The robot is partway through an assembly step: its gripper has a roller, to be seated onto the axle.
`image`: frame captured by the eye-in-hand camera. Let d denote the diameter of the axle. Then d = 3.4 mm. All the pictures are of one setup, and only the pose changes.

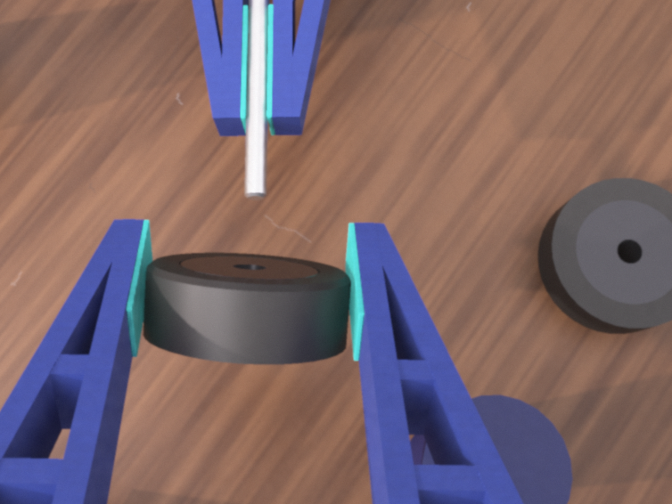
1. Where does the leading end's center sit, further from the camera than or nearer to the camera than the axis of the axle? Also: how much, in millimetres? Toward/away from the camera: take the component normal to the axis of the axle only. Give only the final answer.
Nearer, 7 mm
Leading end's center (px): [249, 266]
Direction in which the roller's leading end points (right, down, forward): [0.06, -0.99, -0.11]

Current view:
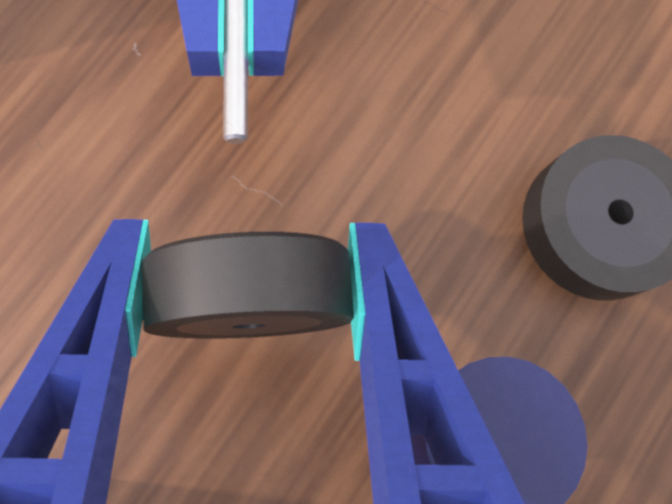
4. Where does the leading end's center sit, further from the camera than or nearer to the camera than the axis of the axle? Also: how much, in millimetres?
Further, 7 mm
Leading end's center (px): [245, 254]
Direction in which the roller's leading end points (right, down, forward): [-0.05, -0.97, 0.23]

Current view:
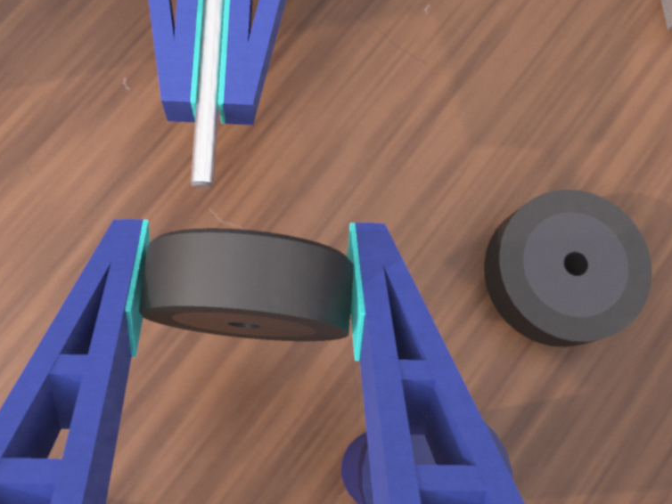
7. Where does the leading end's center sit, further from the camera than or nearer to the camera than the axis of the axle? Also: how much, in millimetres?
Nearer, 3 mm
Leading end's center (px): [251, 253]
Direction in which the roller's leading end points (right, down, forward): [0.10, -0.96, 0.25]

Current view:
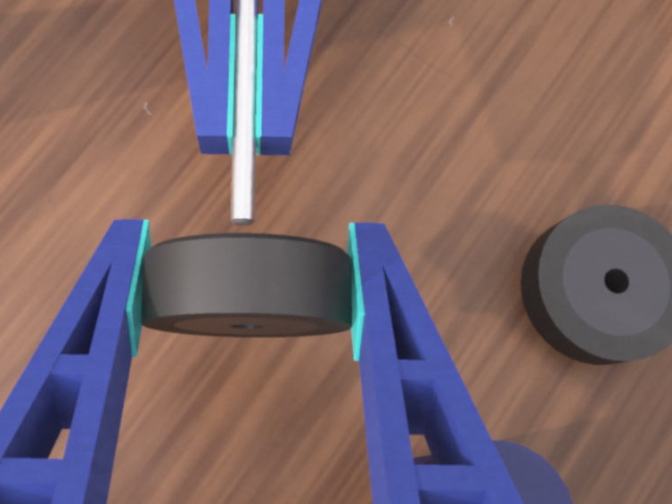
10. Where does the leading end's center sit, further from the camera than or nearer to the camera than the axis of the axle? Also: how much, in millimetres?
Further, 1 mm
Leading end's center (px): [248, 254]
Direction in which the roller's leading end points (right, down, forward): [0.01, -0.97, 0.23]

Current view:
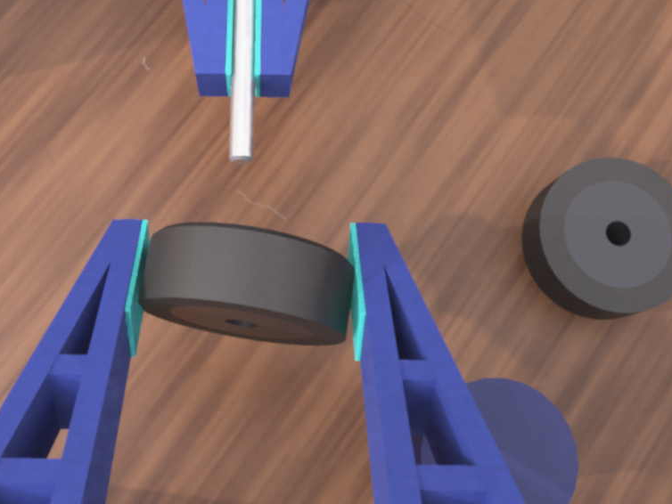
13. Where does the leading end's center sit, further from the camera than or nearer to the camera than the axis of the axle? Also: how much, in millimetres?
Further, 4 mm
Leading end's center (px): [253, 252]
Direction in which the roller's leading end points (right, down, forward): [0.16, -0.95, 0.27]

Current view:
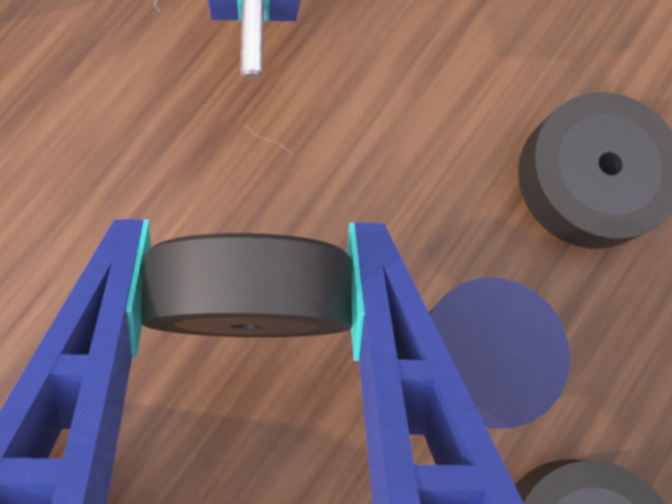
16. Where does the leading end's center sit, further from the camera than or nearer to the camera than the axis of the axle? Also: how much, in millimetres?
0 mm
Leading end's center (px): [248, 254]
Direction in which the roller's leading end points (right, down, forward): [0.02, -0.97, 0.23]

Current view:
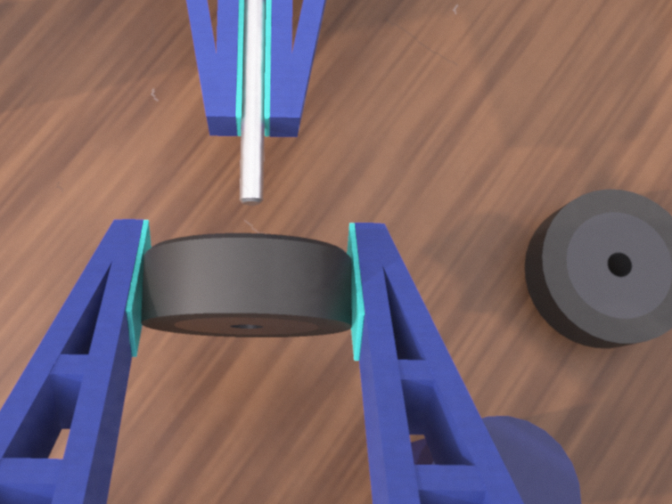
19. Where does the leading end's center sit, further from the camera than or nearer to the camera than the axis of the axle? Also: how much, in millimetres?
0 mm
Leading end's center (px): [248, 254]
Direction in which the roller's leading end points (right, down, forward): [0.02, -0.97, 0.23]

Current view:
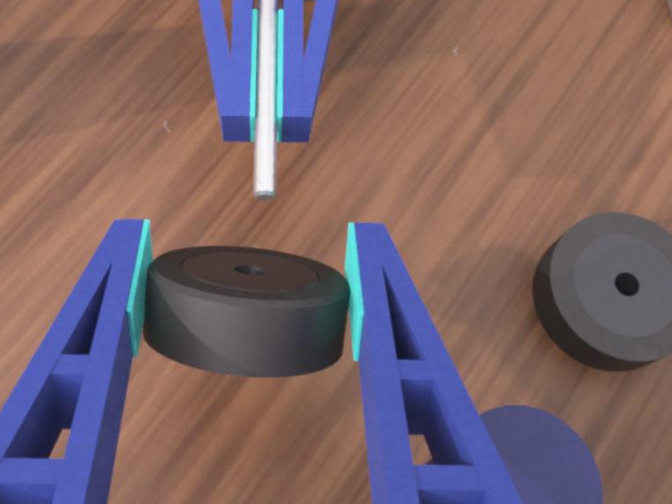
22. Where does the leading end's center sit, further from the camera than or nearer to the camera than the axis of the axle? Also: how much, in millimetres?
0 mm
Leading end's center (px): [250, 270]
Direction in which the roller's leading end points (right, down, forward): [0.10, -0.97, -0.22]
